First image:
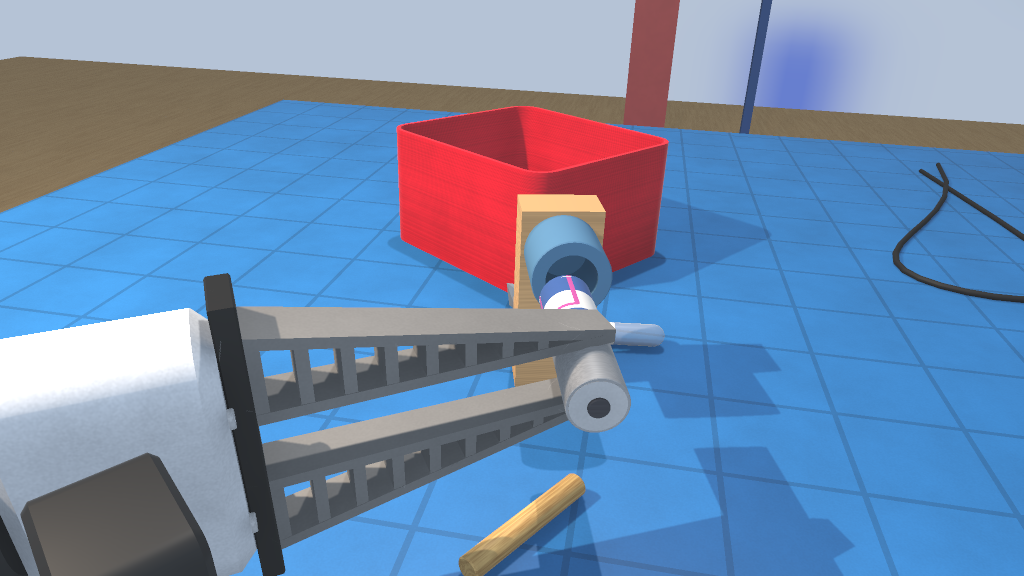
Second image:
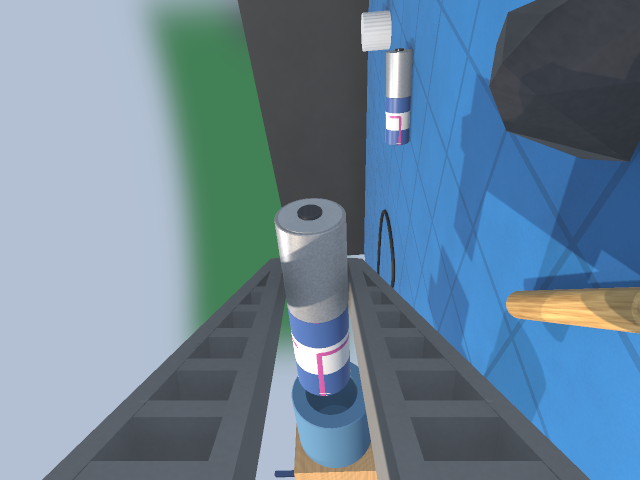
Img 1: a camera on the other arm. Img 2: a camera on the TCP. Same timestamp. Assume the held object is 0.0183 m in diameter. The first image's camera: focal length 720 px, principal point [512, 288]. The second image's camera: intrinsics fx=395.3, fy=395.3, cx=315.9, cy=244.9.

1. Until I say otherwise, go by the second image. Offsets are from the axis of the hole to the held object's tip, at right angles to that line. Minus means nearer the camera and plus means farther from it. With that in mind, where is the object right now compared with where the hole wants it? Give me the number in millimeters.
-5.3 mm
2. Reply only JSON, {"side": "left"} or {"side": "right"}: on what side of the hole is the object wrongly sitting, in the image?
{"side": "left"}
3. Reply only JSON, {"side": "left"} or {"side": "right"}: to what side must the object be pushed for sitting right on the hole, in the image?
{"side": "right"}
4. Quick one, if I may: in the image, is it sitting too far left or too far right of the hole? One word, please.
left
